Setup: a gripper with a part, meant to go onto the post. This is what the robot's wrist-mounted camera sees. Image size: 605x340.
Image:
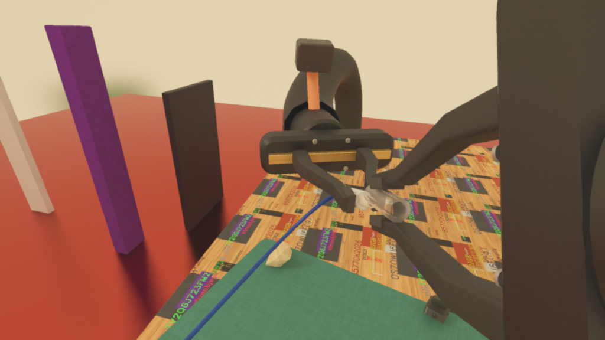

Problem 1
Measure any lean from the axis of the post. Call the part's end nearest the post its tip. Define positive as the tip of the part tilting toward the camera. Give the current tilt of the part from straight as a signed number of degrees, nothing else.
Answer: -3

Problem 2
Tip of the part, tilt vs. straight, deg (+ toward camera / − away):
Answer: -3°

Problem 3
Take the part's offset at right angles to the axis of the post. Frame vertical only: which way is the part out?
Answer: Toward the top

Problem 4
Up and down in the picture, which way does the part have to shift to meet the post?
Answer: Down

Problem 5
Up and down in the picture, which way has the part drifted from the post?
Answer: Up

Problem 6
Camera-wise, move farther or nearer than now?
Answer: Farther

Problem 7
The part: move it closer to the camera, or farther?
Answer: Farther

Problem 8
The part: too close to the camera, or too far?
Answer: Too close

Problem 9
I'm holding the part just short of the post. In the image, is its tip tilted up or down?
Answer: Up

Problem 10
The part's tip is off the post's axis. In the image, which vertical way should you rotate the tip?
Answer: Down

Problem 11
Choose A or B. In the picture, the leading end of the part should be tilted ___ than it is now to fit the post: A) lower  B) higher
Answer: A
